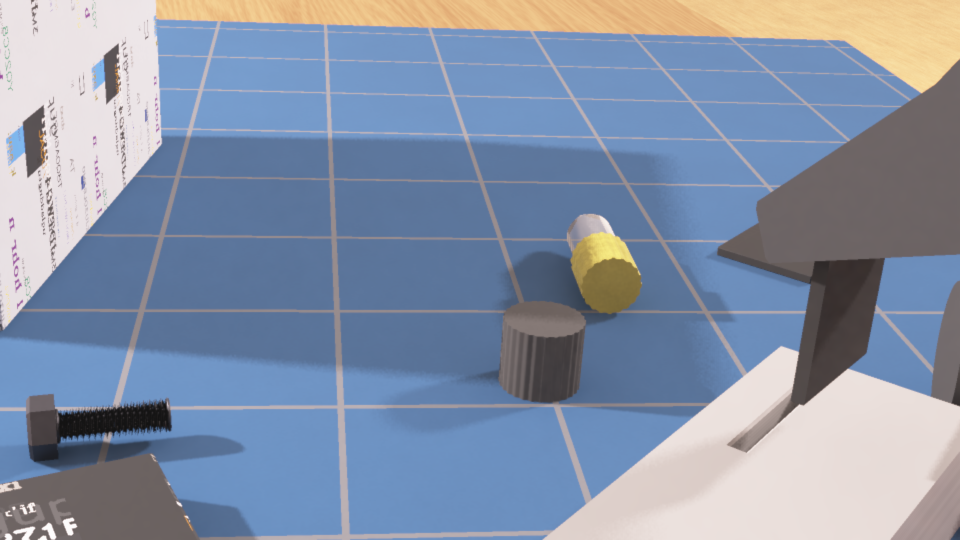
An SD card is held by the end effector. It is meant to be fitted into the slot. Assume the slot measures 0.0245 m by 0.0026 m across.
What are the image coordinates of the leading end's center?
[829, 377]
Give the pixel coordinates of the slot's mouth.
[773, 416]
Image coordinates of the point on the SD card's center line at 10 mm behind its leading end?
[841, 315]
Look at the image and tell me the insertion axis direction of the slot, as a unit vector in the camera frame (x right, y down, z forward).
[-0.06, 0.91, 0.40]
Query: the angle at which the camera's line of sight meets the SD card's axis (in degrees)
66.0°
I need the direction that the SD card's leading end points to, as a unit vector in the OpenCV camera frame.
[-0.07, 0.93, 0.37]
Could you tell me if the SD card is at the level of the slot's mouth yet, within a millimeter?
no
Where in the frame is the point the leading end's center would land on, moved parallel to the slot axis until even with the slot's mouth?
[819, 430]
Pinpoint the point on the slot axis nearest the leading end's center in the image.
[782, 363]
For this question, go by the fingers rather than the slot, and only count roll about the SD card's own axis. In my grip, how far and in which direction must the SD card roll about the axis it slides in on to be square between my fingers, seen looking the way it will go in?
25.7° clockwise
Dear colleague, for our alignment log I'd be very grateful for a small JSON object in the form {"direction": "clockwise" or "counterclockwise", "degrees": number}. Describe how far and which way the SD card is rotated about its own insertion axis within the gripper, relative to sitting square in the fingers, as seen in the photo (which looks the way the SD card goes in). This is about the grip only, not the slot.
{"direction": "counterclockwise", "degrees": 25.7}
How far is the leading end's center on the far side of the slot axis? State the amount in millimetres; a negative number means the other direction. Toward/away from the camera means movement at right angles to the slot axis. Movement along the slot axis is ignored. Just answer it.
-1.6
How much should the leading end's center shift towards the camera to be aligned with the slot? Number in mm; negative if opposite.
-1.6
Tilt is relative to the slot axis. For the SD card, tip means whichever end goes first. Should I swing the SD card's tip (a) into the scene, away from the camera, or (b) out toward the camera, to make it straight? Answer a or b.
a
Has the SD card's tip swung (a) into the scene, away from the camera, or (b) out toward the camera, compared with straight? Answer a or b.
b
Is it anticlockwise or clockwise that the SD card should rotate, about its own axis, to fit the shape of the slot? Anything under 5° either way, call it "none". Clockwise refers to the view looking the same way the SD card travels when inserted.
none
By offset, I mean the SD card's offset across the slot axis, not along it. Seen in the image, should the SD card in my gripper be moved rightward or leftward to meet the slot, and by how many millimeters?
Leftward, 7.1 mm
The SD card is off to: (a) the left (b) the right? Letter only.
b
